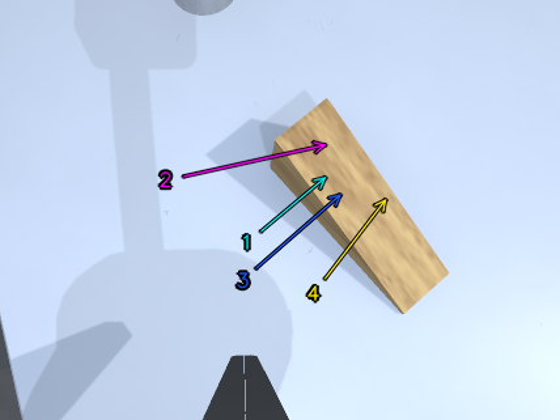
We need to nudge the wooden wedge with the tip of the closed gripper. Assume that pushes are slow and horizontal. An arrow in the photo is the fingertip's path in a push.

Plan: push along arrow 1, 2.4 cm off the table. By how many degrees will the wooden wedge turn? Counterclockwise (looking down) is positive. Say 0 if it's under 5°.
-11
